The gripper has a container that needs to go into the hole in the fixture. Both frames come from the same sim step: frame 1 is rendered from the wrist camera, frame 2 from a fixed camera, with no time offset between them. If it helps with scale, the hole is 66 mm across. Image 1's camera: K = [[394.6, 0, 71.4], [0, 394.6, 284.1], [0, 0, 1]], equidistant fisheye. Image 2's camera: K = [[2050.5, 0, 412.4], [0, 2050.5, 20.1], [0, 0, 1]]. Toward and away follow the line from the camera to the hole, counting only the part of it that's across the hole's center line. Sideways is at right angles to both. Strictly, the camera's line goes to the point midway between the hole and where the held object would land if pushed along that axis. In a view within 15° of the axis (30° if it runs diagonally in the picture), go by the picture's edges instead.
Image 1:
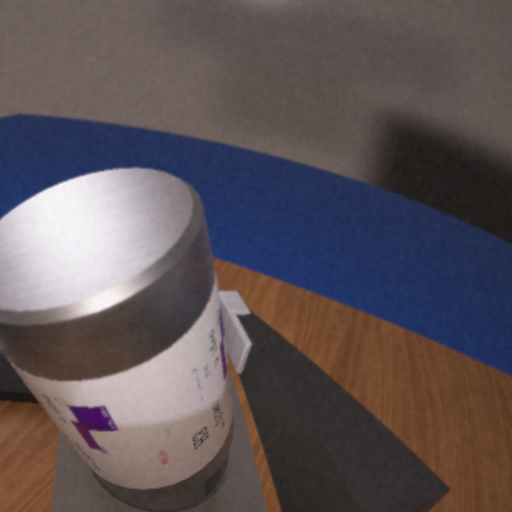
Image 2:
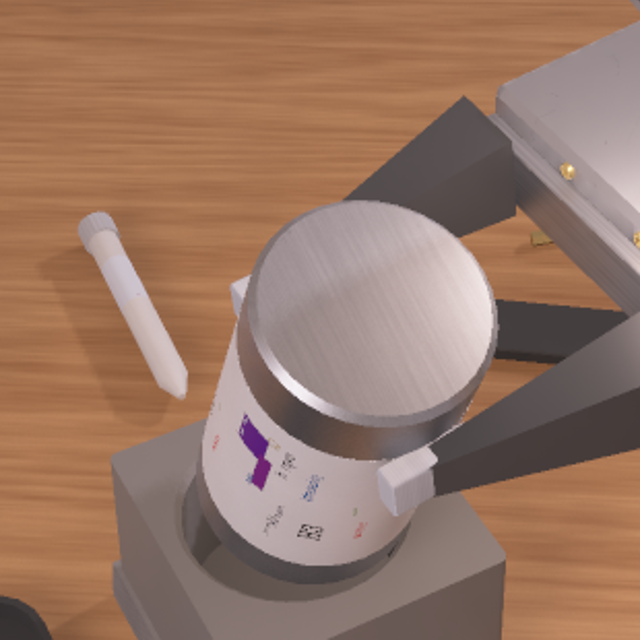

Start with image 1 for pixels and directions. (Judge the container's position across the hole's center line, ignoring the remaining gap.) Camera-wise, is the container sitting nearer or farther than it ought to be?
nearer

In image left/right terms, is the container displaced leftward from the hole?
Yes

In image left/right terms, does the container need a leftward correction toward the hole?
No

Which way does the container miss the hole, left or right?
left

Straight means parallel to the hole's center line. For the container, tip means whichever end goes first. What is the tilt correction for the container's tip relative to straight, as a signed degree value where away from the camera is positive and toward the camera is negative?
-9°

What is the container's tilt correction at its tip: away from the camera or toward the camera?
The tip needs 9° toward the camera.

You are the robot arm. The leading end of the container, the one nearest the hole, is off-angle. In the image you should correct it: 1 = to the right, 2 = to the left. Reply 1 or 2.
2
